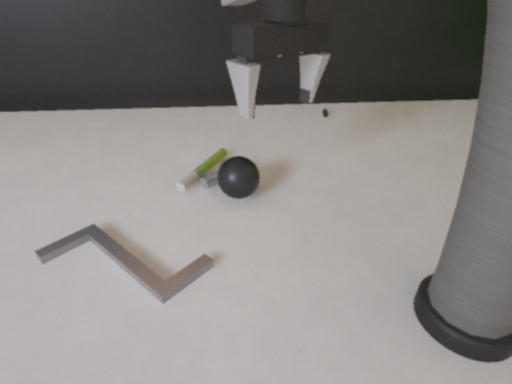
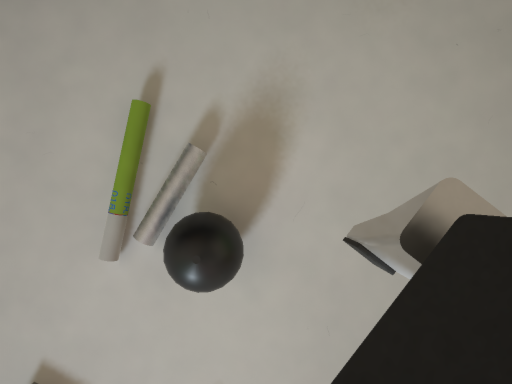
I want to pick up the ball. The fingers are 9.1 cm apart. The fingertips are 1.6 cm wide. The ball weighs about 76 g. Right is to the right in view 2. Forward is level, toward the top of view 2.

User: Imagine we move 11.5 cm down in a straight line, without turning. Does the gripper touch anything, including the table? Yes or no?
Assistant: No
